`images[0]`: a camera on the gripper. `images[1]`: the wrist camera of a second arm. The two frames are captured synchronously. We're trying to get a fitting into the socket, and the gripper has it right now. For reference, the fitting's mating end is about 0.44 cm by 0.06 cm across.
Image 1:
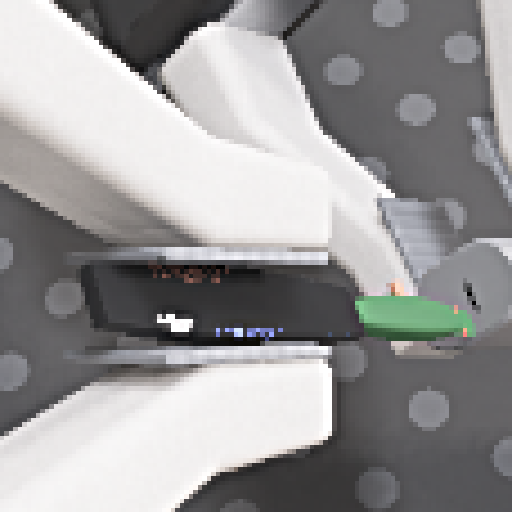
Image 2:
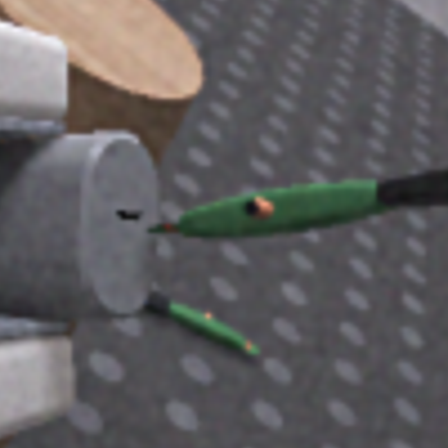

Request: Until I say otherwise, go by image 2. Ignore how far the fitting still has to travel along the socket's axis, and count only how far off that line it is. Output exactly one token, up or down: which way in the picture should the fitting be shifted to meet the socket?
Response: up
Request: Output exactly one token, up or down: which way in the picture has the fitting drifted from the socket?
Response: down
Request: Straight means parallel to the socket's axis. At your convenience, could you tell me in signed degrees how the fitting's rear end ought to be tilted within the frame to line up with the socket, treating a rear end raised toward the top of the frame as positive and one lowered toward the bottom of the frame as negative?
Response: -6°
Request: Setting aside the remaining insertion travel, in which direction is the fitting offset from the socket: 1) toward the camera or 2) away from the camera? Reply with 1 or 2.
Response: 2
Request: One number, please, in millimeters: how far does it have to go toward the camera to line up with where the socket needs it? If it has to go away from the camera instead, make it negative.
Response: +4 mm
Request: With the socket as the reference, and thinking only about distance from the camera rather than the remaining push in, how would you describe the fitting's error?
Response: Further from the camera than the target
